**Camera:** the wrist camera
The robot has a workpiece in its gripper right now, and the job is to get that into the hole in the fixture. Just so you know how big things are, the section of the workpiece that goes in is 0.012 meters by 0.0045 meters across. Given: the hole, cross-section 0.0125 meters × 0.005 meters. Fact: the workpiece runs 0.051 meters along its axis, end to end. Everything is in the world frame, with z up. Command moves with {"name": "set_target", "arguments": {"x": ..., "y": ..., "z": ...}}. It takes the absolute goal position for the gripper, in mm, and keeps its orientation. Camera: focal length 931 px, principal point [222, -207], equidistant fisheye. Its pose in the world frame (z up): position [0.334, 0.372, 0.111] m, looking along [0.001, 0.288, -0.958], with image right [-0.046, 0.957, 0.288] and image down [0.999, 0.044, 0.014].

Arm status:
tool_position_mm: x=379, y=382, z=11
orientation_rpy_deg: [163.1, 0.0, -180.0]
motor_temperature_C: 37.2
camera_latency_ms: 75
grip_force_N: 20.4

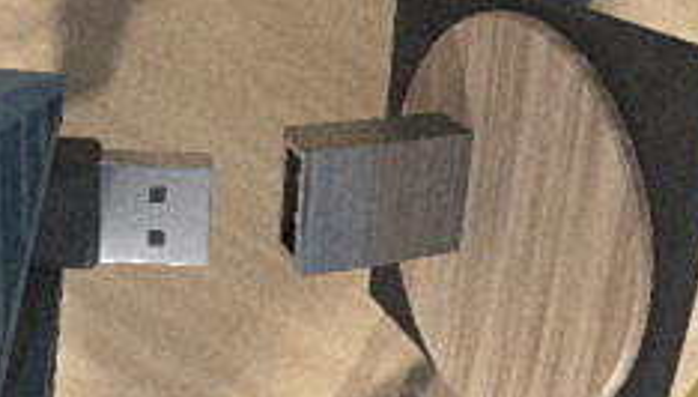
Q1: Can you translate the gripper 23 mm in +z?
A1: {"name": "set_target", "arguments": {"x": 379, "y": 382, "z": 34}}
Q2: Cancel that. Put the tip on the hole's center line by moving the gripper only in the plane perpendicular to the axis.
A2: {"name": "set_target", "arguments": {"x": 379, "y": 382, "z": 11}}
